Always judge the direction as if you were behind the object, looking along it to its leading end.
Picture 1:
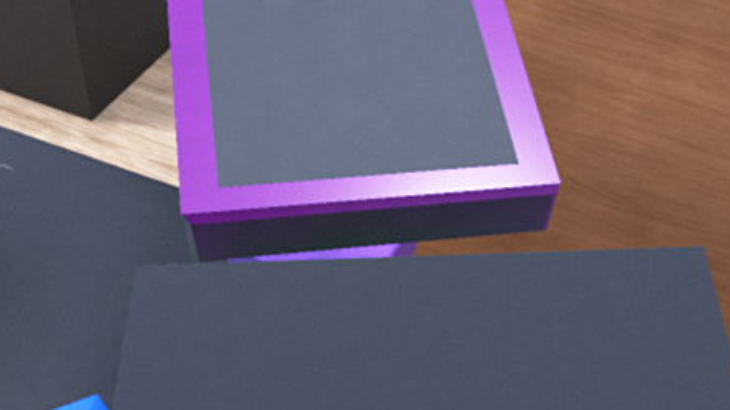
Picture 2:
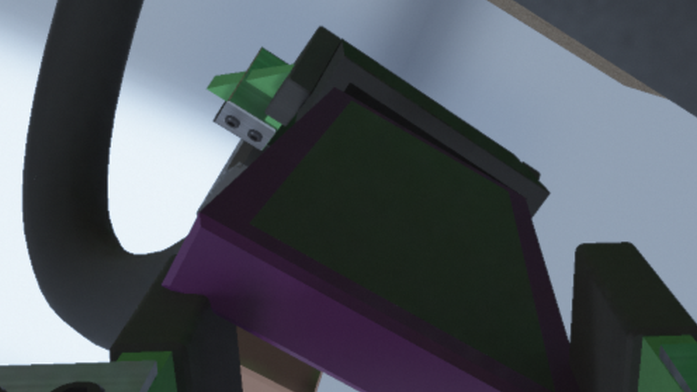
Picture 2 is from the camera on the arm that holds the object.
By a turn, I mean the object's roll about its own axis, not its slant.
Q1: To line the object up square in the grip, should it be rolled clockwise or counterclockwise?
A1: counterclockwise
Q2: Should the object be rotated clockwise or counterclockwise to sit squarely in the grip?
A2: counterclockwise
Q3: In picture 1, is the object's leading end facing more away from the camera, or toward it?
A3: toward
